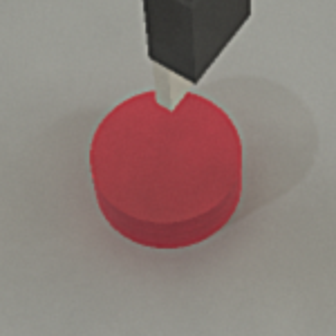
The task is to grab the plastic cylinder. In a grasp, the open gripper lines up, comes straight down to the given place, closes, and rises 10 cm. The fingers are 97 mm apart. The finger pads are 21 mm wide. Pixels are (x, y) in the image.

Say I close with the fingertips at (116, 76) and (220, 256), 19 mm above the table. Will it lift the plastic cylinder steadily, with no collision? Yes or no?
Yes
